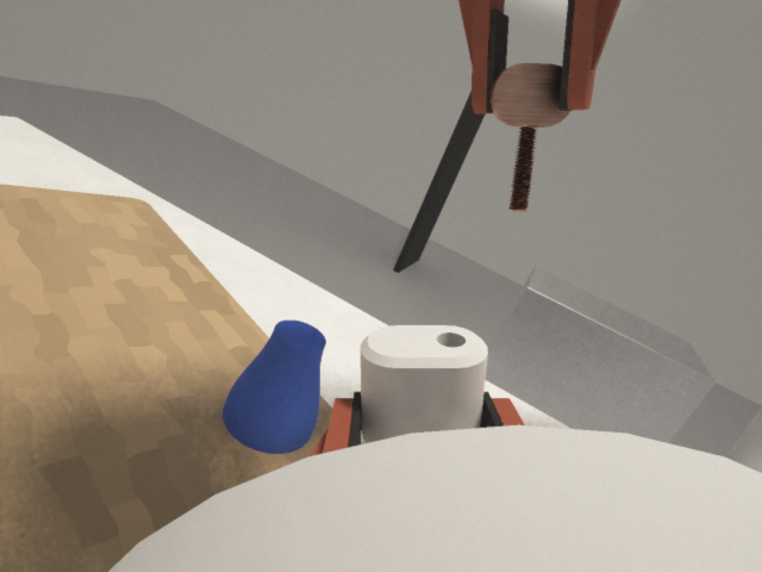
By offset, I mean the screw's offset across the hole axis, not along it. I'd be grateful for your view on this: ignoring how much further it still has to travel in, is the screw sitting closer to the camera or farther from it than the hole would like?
farther

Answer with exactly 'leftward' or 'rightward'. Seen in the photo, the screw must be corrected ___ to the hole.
leftward

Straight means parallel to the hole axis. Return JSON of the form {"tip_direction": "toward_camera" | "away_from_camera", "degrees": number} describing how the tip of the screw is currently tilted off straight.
{"tip_direction": "toward_camera", "degrees": 5}
